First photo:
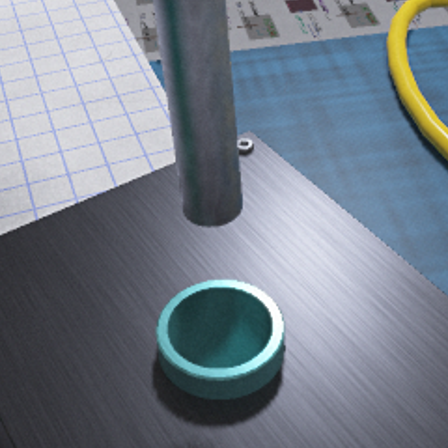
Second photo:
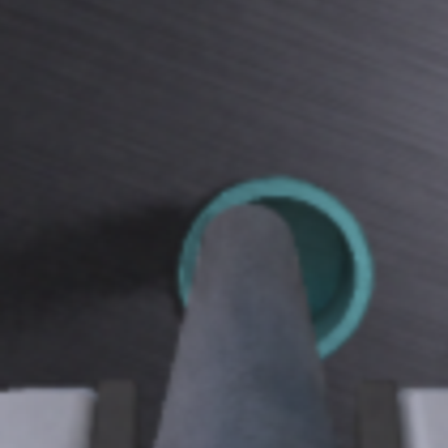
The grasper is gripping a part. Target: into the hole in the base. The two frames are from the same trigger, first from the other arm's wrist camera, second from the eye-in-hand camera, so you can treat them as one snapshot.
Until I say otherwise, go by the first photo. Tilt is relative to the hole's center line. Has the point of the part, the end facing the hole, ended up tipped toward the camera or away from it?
Away from it

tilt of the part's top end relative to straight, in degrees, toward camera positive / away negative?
+2°

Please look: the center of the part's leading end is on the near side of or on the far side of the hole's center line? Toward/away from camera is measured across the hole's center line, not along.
far side

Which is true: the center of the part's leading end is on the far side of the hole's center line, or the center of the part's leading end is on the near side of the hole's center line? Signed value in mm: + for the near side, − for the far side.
-5.8

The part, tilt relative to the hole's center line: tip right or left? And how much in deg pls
2 degrees right

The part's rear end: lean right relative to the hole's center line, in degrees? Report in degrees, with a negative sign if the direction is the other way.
-2
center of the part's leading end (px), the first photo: (212, 205)
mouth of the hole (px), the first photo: (220, 325)
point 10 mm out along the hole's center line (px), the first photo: (217, 286)
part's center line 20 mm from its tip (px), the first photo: (202, 112)
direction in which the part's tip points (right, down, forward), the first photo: [0.08, 0.80, 0.59]
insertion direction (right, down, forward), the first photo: [0.05, 0.82, 0.56]
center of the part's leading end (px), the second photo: (247, 251)
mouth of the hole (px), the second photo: (276, 275)
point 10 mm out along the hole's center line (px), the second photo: (278, 282)
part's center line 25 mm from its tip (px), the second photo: (247, 280)
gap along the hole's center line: 23.5 mm
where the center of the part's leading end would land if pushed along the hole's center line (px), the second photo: (246, 238)
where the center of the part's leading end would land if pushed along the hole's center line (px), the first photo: (218, 301)

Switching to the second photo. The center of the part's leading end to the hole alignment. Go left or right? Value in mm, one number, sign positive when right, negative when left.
3.7

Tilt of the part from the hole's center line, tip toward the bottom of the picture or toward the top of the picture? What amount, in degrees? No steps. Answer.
3 degrees up

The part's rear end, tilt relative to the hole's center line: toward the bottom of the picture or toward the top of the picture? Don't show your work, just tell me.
down
